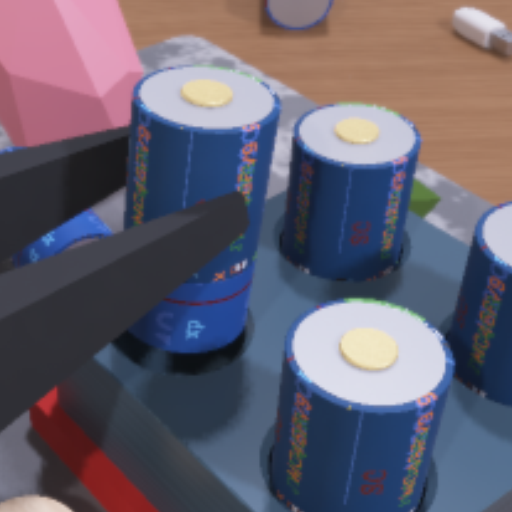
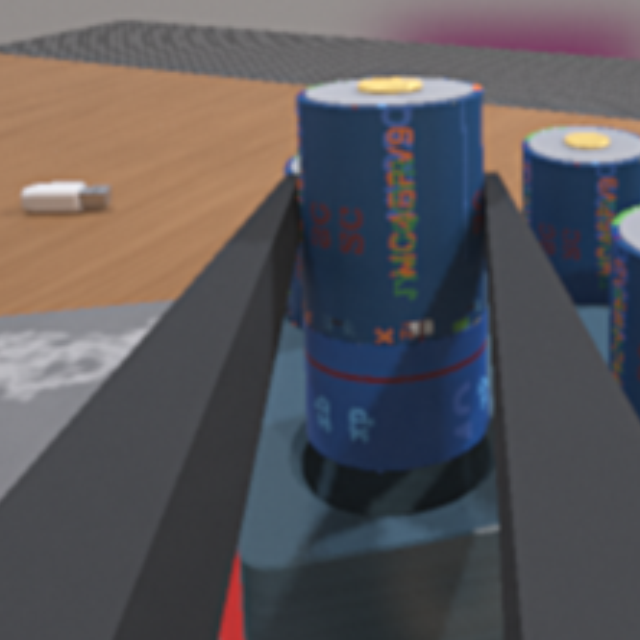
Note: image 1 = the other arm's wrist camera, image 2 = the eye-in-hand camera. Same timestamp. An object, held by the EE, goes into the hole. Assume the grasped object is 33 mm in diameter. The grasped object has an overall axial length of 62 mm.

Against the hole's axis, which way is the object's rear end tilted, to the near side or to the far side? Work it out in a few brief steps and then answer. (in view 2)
Lower end at (398, 420)
50 mm back along its center line: (391, 151)
If it were straight, that would be at (393, 157)
The difference has a component of 7.9 px to the far side
At about 1.75 px/mm, that's 7.9 / 1.75 = 4.5 mm
Its rear end leans asin(4.5 / 50) = 5° that way, so its lower end points to the near side
Final answer: far side
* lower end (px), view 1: (181, 311)
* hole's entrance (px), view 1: (179, 323)
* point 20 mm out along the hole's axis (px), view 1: (181, 263)
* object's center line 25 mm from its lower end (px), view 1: (190, 231)
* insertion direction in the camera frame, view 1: [0.04, 0.77, 0.63]
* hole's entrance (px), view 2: (396, 443)
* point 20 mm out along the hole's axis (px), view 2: (394, 341)
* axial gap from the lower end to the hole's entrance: 4.3 mm
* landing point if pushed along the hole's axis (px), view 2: (398, 442)
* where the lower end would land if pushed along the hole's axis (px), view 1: (181, 324)
